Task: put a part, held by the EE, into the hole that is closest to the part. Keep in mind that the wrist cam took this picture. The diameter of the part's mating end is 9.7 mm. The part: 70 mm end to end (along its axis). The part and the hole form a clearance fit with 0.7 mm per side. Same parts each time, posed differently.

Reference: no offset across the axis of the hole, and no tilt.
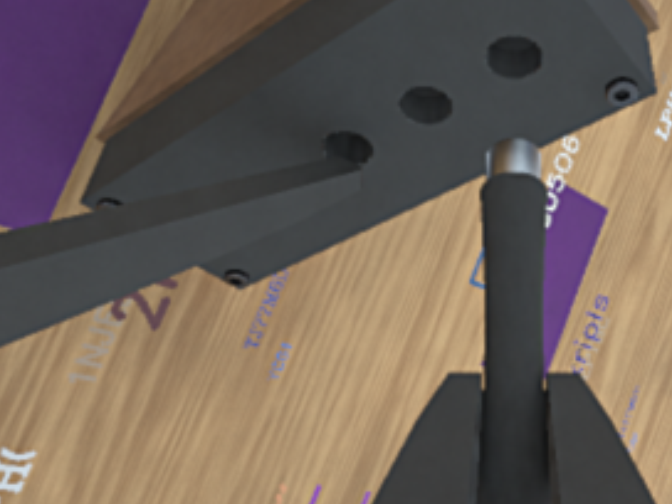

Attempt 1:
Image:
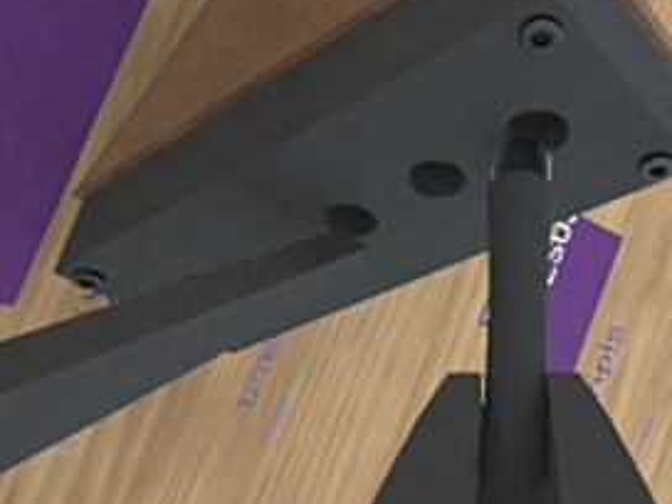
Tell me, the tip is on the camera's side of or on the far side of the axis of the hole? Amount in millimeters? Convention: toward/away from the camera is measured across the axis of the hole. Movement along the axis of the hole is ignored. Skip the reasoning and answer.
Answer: 4.0 mm to the far side
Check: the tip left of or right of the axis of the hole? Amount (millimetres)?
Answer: 2.7 mm left
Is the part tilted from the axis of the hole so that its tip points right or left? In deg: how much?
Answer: 1° right
